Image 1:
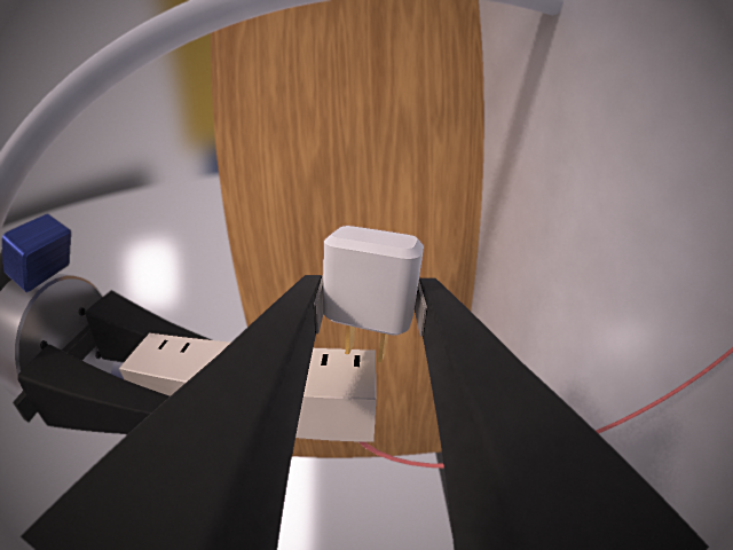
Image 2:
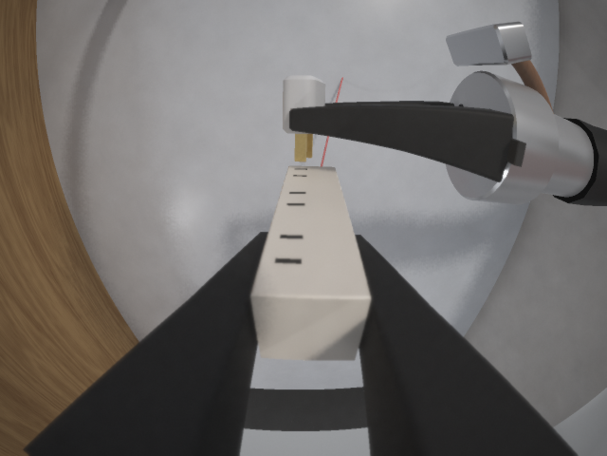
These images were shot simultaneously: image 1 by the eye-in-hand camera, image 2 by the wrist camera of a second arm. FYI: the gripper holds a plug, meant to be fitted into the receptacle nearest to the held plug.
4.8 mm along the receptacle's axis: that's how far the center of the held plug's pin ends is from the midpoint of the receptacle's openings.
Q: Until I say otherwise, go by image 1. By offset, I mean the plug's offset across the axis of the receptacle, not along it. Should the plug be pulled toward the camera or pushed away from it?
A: pushed
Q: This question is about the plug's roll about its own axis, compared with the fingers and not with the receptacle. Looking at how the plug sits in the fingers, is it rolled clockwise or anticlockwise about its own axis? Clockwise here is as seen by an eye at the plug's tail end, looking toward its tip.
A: clockwise
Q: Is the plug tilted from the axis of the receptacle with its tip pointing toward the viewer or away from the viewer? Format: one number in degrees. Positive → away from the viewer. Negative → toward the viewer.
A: 0
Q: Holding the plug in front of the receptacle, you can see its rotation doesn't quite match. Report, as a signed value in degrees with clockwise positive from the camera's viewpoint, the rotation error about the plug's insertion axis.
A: +15 degrees
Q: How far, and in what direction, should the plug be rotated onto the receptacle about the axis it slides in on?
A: 15 degrees counterclockwise
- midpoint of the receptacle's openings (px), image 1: [340, 360]
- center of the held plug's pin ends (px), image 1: [365, 354]
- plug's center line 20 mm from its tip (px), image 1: [369, 309]
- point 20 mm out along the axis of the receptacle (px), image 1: [339, 317]
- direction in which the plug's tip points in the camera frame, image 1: [-0.07, 0.90, 0.43]
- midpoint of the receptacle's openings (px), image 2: [300, 172]
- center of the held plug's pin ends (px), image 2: [303, 159]
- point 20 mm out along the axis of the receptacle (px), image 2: [301, 135]
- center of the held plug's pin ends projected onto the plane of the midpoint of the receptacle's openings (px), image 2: [303, 167]
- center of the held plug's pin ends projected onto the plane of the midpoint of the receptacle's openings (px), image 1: [365, 363]
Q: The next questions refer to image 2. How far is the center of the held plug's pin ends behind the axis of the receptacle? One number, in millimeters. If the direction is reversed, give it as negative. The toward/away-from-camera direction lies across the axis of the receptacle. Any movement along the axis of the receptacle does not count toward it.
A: 9.5
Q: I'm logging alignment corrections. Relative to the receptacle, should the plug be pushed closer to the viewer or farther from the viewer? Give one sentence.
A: It should be pushed closer to the viewer.
